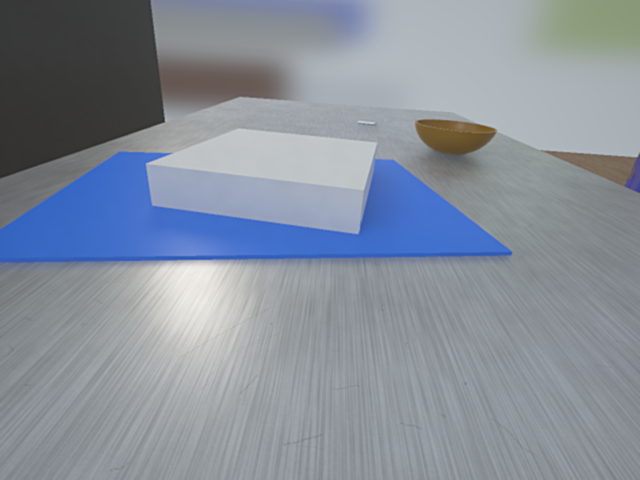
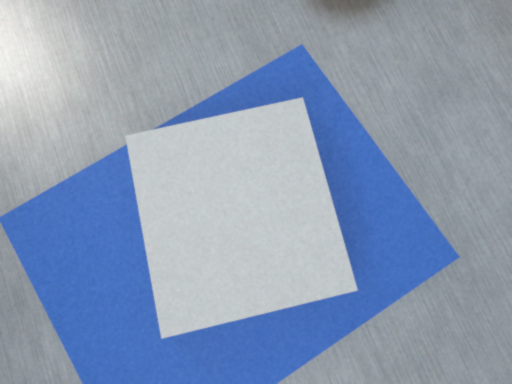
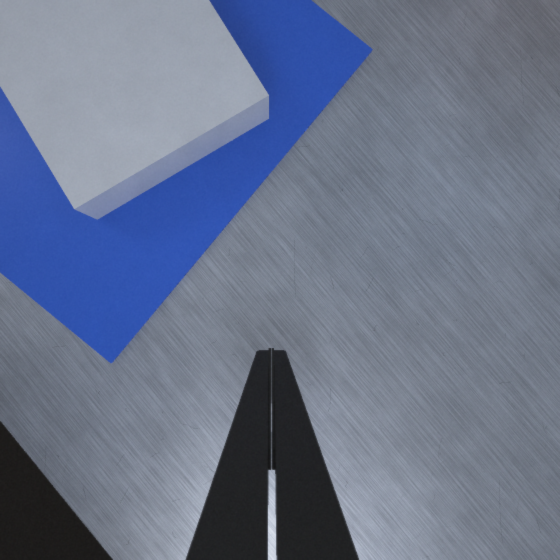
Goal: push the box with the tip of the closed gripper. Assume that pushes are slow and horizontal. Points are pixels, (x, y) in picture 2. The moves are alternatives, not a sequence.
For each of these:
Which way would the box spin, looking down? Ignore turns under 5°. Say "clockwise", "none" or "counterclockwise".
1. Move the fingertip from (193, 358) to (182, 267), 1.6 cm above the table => clockwise
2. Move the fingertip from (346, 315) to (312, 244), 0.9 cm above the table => counterclockwise
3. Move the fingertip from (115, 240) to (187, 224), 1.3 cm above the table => none
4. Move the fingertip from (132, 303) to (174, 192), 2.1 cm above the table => clockwise
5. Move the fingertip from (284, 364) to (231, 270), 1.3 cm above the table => clockwise
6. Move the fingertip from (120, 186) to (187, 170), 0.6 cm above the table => clockwise
